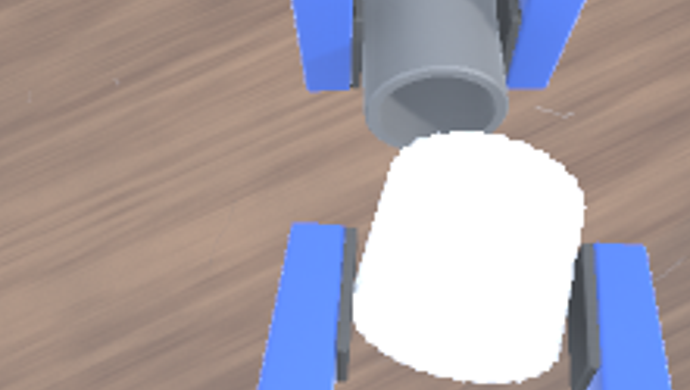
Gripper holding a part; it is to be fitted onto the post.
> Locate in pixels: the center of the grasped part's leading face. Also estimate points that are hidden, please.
(485, 195)
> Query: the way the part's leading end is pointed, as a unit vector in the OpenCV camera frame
[0.24, -0.81, 0.54]
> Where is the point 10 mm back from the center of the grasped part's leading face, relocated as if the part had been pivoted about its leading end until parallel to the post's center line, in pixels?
(494, 268)
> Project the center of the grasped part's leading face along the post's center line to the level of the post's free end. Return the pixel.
(476, 119)
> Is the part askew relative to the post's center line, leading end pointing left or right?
Right
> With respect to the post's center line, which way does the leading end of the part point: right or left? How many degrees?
17° right
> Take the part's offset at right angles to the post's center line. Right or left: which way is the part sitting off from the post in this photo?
right
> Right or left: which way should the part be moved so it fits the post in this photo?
left
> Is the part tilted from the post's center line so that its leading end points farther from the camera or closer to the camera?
Farther
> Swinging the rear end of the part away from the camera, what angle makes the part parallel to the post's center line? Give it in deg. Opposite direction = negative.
5
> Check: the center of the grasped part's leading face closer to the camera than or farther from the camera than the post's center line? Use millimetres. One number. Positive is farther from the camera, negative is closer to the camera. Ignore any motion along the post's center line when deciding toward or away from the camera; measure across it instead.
2
